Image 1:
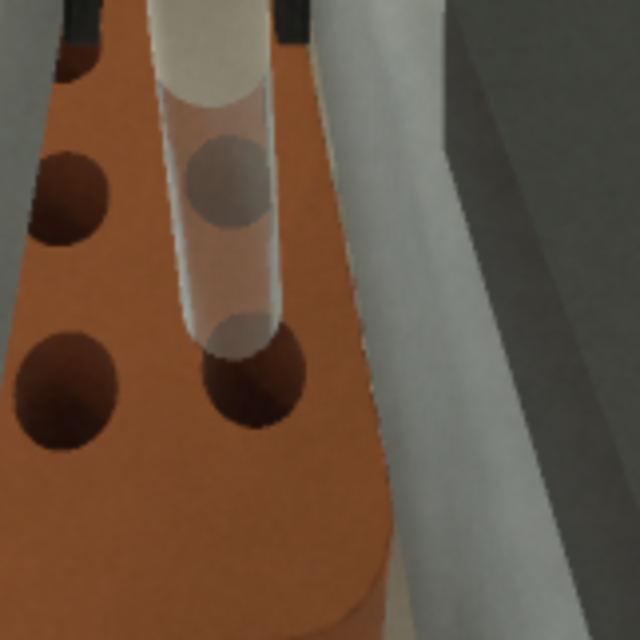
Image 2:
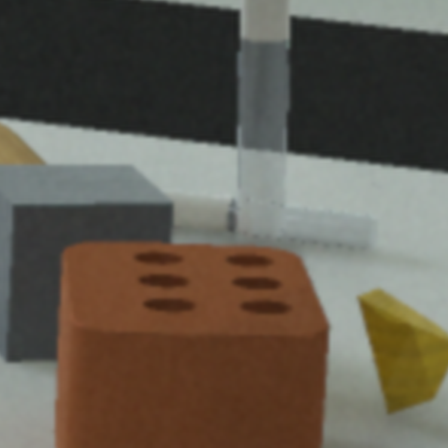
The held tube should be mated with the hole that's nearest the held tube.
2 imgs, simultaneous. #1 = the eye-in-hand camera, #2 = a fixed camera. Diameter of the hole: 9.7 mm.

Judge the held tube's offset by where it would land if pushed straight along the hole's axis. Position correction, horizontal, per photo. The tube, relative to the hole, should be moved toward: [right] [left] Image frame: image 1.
Right

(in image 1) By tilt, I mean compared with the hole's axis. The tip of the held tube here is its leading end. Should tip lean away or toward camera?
toward

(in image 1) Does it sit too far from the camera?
No.

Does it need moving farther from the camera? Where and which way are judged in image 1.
Yes.

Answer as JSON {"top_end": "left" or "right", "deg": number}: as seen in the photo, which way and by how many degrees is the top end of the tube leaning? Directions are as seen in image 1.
{"top_end": "left", "deg": 2}
